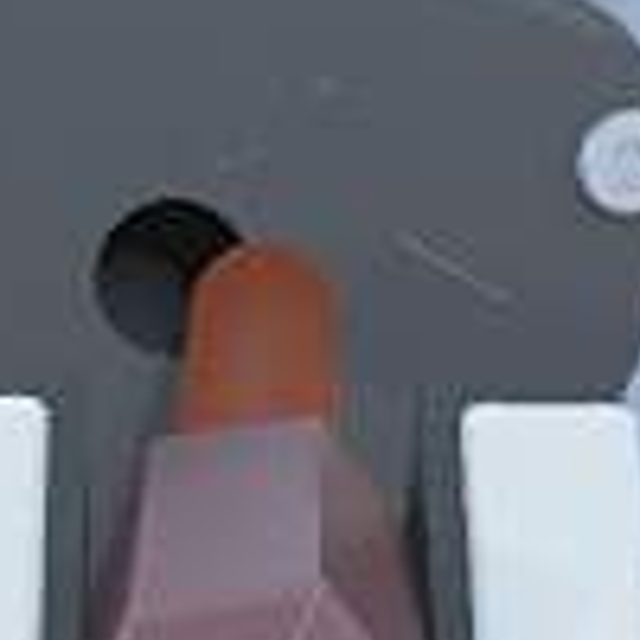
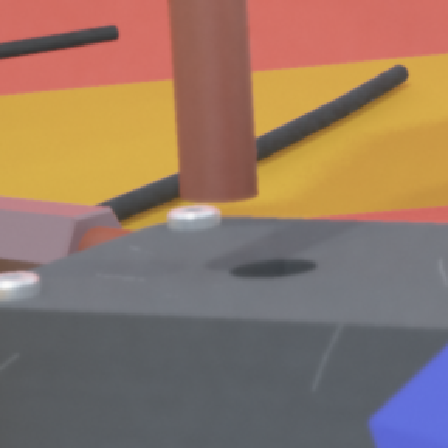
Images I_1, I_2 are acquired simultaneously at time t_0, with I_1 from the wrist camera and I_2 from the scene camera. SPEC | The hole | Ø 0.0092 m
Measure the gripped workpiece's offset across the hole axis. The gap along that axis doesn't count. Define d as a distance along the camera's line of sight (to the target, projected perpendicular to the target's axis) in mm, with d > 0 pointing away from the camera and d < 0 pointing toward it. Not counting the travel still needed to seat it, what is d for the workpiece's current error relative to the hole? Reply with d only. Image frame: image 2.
1

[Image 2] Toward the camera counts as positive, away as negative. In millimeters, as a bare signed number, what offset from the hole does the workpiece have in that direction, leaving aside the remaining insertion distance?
-1
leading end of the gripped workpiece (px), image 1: (262, 313)
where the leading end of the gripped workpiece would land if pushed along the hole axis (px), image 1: (257, 284)
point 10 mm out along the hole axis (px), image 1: (174, 316)
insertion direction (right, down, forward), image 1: [0.02, -0.42, 0.91]
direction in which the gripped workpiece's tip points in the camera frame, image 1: [0.06, -0.42, 0.91]
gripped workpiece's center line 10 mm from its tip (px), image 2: (213, 98)
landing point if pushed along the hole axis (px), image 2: (227, 270)
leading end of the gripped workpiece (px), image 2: (219, 195)
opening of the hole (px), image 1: (173, 278)

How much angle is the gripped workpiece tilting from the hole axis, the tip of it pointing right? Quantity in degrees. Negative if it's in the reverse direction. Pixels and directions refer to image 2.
-2.2

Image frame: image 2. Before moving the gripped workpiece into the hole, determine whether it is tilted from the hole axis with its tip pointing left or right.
left
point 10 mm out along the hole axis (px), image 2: (264, 173)
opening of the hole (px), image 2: (273, 268)

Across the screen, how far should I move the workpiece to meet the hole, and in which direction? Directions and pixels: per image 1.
5 mm to the left

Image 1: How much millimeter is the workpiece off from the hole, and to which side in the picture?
5 mm to the right
